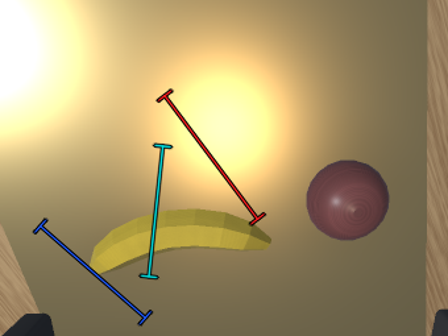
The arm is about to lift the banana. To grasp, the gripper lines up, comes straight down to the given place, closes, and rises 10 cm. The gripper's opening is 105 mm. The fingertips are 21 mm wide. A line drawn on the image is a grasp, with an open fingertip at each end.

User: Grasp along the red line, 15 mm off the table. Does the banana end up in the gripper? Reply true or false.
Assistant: false
